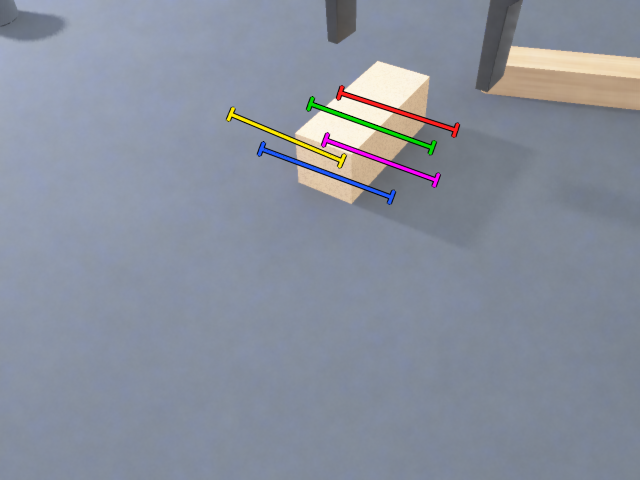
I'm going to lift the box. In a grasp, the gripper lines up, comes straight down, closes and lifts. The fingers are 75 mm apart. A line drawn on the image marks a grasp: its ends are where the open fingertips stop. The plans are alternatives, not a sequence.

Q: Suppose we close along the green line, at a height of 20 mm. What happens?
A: It's held firmly, and lifts cleanly.

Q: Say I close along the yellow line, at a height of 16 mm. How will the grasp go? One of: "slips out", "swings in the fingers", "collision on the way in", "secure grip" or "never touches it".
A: collision on the way in
